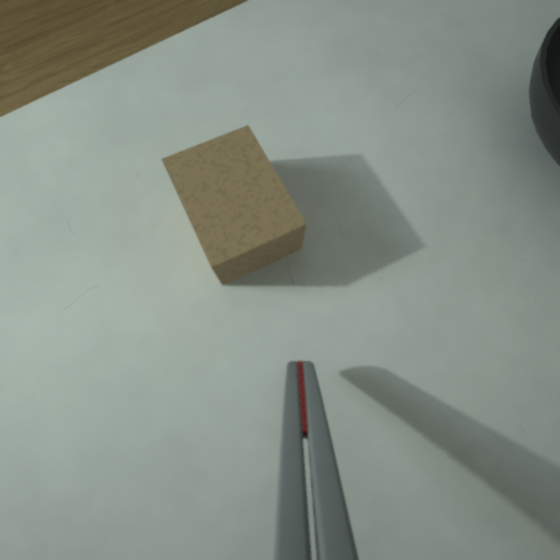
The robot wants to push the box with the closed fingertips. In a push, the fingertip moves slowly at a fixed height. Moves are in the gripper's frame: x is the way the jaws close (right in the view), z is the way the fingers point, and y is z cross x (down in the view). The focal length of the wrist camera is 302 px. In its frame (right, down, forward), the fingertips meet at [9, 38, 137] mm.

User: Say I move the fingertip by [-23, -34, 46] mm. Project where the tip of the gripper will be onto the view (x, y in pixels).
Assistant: [252, 247]

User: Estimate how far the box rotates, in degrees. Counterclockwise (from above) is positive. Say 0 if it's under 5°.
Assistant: 0
